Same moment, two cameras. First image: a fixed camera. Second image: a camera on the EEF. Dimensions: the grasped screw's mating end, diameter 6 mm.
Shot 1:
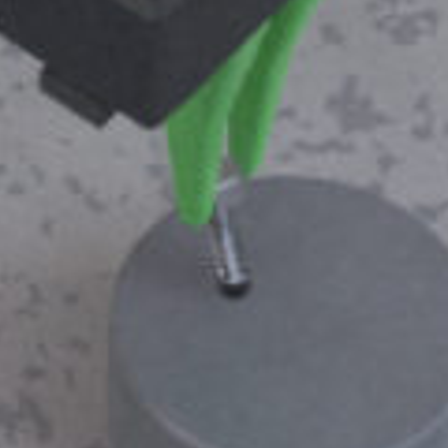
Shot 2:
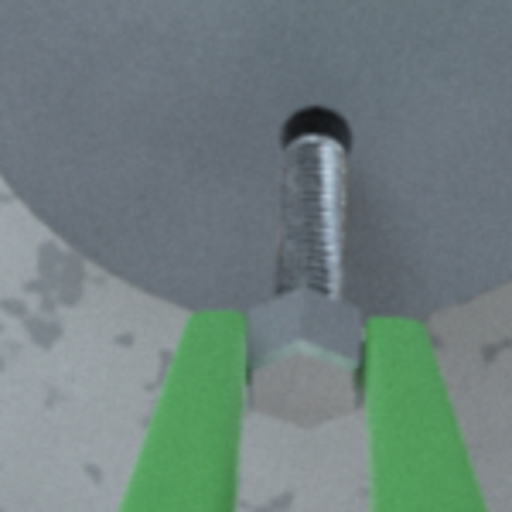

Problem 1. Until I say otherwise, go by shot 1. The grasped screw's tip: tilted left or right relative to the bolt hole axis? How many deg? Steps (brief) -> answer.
Tip at (234, 274)
20 mm back along its center line: (219, 194)
If it were straight, that would be at (242, 205)
The difference has a component of 23.9 px left
At about 5.32 px/mm, that's 23.9 / 5.32 = 4.5 mm
Its tail end leans asin(4.5 / 20) = 13° that way, so its tip points right
=> right, 13°

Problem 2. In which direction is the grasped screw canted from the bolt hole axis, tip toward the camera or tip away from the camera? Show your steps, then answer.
Tip at (234, 274)
20 mm back along its center line: (219, 194)
If it were straight, that would be at (242, 205)
The difference has a component of 11.3 px away from the camera
At about 4.18 px/mm, that's 11.3 / 4.18 = 2.7 mm
Its tail end leans asin(2.7 / 20) = 8° that way, so its tip points toward the camera
=> toward

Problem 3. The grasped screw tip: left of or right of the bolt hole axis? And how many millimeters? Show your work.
Tip at (234, 274), bolt hole at (233, 285)
Gap along the axis ≈ 3.2 mm
Pushed straight in, it lands at (233, 285)
Its miss has a component of 0.3 px left
Scale that way ≈ 5.12 px/mm
Offset = 0.3 / 5.12 = 0.1 mm
=> left, 0.1 mm
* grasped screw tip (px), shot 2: (314, 157)
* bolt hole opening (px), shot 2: (316, 139)
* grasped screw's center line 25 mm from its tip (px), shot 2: (304, 383)
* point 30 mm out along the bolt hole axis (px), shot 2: (302, 332)
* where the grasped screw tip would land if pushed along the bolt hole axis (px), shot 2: (316, 139)
